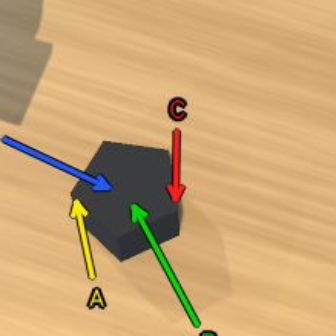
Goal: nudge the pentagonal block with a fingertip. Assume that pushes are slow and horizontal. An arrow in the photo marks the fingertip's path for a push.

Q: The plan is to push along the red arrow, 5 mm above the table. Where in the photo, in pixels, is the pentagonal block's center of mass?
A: (129, 199)

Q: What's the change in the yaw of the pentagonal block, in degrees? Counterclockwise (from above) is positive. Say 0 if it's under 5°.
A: -20
